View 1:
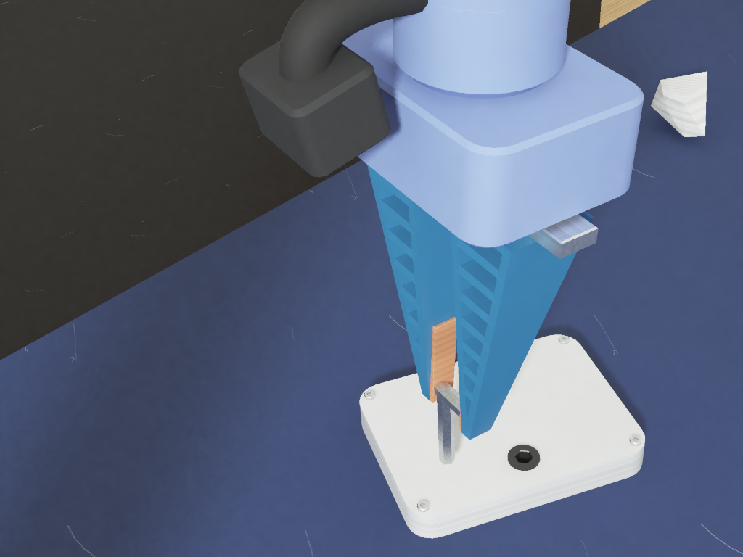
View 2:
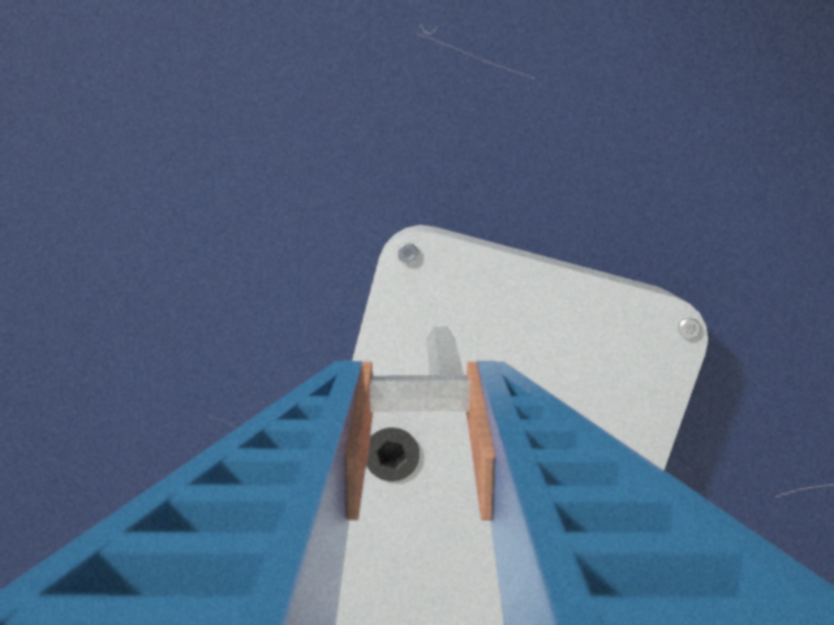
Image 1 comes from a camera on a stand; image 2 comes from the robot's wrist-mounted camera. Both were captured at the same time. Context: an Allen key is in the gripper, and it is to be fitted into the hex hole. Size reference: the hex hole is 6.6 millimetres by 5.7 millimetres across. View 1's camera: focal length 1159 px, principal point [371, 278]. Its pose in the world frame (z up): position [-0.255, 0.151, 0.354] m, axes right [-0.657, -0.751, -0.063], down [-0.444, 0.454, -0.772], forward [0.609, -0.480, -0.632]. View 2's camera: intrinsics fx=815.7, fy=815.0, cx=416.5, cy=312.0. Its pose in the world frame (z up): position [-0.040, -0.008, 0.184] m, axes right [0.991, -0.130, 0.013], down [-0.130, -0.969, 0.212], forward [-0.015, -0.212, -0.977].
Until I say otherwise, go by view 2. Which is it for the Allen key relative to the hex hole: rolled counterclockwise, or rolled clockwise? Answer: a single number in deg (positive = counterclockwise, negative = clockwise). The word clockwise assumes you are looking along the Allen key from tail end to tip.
15
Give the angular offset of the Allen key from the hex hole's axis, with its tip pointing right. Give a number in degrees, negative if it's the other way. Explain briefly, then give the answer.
Tip at [440, 338]
30 mm back along its center line: [448, 381]
If it were straight, that would be at [448, 381]
The difference has a component of 0.0 px right
At about 5.93 px/mm, that's 0.0 / 5.93 = 0.0 mm
Its tail end leans asin(0.0 / 30) = 0° that way
So: 0
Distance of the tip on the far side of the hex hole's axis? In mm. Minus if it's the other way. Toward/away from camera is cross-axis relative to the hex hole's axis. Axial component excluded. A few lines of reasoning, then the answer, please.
View 2: tip at [440, 338], hex hole at [391, 455]
View 1: tip at [447, 459], hex hole at [523, 456]
Let g be the gap along the axis, d the offset away from view 2's camera, and s the offset to the right in view 2
s ≈ 11.2 mm
In view 2 it looks -24.0 mm out along the axis: 0.38 g + 0.92 d - 0.07 s = -24.0
In view 1 it looks -2.6 mm out along the axis: 0.67 g + 0.5 d + 0.55 s = -2.6
Solving: g = 8.3 mm, d = -28.7 mm
So: -28.7
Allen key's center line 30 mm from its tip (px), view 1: [445, 403]
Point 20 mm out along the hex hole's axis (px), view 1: [524, 420]
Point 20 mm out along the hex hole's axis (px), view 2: [389, 494]
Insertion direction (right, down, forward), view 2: [-0.01, -0.21, 0.98]
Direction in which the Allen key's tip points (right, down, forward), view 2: [-0.01, -0.21, 0.98]
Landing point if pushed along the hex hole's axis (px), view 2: [439, 328]
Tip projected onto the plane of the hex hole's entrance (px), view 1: [447, 474]
